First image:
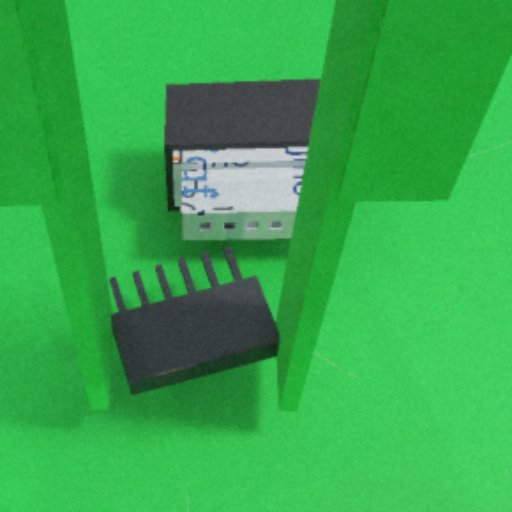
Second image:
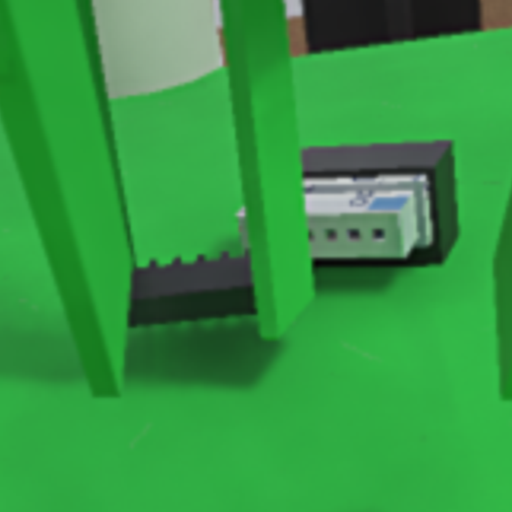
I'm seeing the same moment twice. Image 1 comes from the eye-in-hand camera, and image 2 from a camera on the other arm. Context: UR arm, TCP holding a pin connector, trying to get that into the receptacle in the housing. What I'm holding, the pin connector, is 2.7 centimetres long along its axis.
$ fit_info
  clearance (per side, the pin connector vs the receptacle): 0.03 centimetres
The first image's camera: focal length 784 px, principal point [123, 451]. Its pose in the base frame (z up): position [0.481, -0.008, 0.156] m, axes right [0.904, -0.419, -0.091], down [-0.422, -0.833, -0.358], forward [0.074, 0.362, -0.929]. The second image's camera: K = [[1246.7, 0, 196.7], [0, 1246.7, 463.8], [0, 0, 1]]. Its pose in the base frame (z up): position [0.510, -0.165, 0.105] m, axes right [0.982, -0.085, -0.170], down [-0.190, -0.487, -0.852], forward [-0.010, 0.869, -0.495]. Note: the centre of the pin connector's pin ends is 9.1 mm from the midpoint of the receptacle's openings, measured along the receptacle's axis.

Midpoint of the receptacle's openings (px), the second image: [318, 236]
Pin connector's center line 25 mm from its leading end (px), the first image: [203, 362]
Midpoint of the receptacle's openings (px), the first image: [264, 225]
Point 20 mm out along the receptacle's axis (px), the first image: [266, 306]
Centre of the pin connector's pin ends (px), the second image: [213, 256]
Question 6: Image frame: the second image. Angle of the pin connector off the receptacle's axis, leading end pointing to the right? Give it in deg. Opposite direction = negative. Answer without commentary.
-17
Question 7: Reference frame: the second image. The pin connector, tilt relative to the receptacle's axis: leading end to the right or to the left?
Left
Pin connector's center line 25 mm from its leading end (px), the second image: [203, 302]
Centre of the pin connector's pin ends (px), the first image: [169, 264]
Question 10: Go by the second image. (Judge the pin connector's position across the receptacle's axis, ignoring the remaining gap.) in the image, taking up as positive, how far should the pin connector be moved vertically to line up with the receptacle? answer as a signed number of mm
+4.1 mm
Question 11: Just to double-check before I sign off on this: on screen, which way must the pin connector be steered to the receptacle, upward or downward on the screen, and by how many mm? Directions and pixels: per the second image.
Upward, 4.1 mm
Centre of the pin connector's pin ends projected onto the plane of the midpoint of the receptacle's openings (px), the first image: [170, 228]
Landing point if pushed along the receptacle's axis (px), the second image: [229, 239]
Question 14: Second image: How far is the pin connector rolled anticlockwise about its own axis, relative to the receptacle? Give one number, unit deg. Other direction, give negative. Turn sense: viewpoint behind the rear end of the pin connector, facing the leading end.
-1
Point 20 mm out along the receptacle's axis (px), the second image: [287, 274]
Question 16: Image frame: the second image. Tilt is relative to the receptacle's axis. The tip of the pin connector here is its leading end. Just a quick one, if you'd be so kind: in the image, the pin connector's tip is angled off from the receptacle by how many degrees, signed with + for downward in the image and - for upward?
+4°
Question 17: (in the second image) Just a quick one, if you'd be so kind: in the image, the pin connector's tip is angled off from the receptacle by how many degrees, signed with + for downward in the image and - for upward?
+4°
